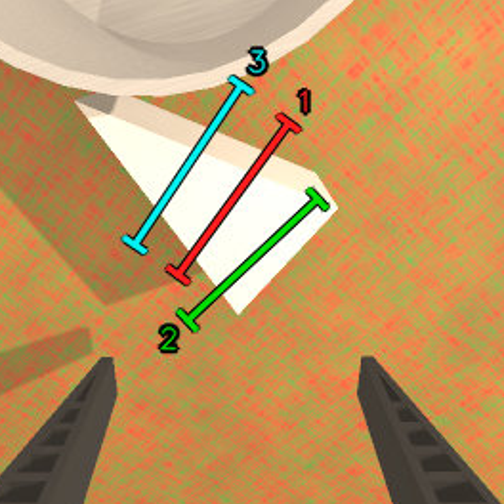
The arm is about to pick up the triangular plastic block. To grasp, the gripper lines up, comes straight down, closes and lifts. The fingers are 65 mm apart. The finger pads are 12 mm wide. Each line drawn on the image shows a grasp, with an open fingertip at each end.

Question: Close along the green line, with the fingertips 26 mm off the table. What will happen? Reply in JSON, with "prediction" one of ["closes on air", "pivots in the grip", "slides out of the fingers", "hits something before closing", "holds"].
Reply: {"prediction": "hits something before closing"}
